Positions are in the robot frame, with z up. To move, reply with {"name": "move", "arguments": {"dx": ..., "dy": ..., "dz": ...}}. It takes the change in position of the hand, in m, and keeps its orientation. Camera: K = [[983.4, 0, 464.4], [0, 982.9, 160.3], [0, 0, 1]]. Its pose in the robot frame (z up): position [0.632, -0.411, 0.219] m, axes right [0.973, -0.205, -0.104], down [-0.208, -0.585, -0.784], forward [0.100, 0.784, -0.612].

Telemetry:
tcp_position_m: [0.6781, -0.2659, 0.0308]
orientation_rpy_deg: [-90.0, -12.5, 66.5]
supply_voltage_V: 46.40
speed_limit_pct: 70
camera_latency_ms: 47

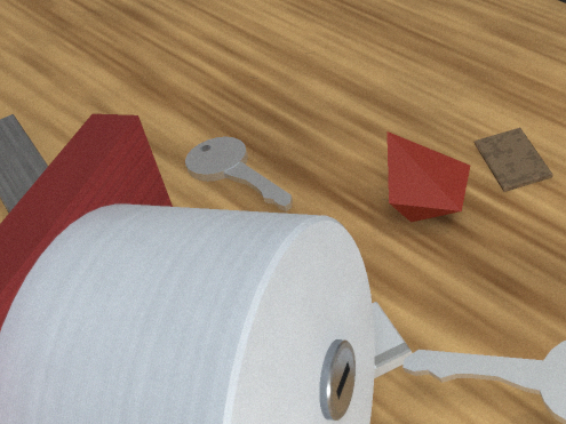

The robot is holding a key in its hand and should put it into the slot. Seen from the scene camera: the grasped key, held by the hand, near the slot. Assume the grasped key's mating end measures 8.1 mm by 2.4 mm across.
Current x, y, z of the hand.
[0.6781, -0.2659, 0.0308]
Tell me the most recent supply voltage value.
46.40 V
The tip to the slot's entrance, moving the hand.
{"name": "move", "arguments": {"dx": -0.0138, "dy": -0.0181, "dz": 0.0204}}
